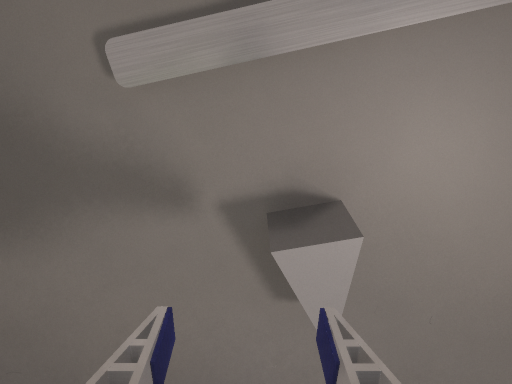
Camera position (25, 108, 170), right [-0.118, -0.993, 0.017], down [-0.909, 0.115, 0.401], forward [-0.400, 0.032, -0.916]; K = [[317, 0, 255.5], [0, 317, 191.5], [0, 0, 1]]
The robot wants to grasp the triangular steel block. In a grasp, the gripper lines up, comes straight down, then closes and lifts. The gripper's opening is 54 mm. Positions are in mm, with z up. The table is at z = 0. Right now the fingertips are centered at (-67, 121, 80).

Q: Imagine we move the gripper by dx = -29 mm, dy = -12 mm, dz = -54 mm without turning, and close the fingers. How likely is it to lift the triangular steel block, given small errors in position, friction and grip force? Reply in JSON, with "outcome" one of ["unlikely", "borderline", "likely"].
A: {"outcome": "unlikely"}

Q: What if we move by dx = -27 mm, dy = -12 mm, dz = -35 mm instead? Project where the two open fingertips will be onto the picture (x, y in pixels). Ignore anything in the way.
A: (224, 307) and (330, 308)

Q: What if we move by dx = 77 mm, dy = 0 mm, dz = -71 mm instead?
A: (171, 90) and (282, 92)

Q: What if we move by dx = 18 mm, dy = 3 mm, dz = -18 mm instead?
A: (166, 256) and (299, 257)

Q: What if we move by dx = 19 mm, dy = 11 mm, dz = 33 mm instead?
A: (85, 373) and (295, 373)

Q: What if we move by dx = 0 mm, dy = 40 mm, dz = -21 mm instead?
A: (95, 295) and (218, 296)

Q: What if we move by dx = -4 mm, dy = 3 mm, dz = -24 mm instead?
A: (182, 288) and (302, 289)

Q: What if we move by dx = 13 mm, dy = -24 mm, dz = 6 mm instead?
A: (230, 302) and (389, 303)
